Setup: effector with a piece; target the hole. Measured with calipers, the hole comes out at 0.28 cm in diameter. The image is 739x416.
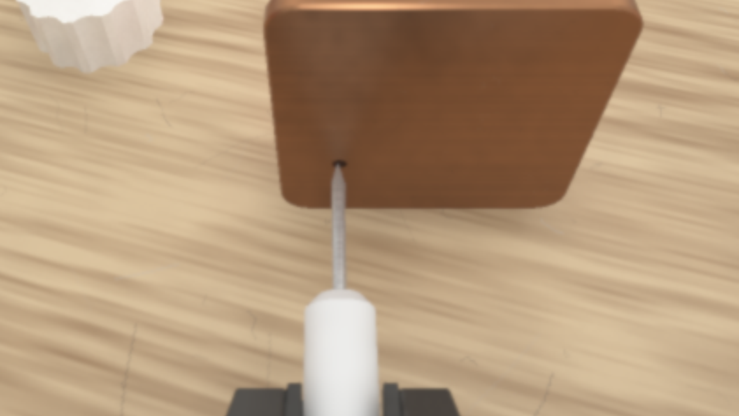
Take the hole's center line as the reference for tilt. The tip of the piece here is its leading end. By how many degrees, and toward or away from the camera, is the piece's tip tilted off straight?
3 degrees, toward the camera.
